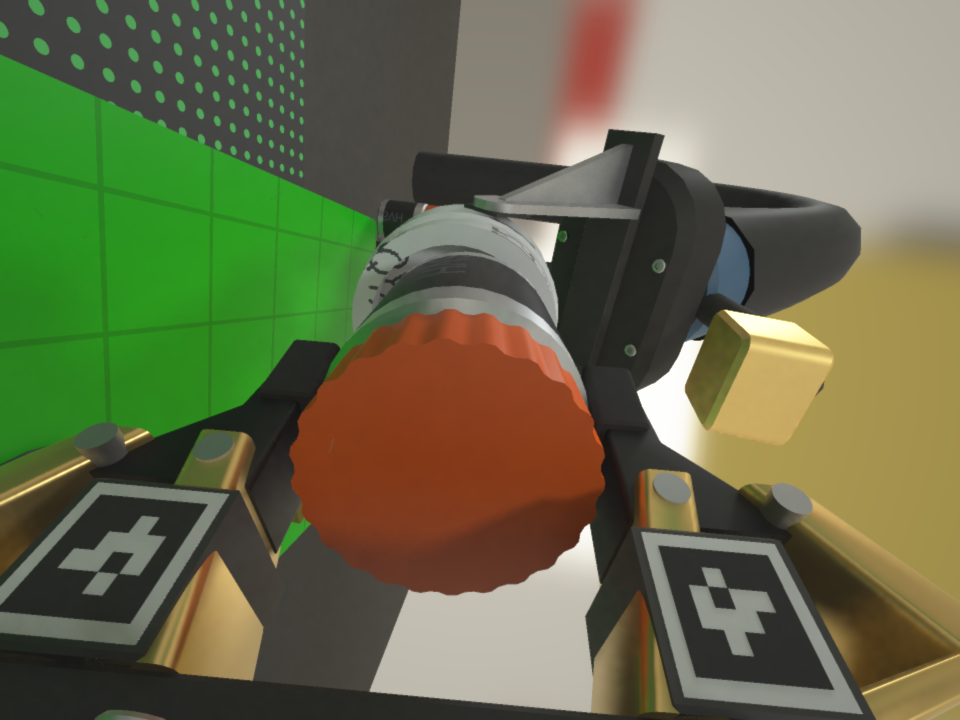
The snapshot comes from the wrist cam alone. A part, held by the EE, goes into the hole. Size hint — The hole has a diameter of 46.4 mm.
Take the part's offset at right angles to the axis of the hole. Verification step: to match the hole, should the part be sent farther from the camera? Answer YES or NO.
YES
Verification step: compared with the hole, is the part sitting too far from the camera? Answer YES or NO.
NO
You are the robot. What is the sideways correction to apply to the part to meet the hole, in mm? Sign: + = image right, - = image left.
-3.3 mm
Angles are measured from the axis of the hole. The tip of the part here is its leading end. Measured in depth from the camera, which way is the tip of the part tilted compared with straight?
Away from the camera
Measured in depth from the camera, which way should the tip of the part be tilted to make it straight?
Toward the camera
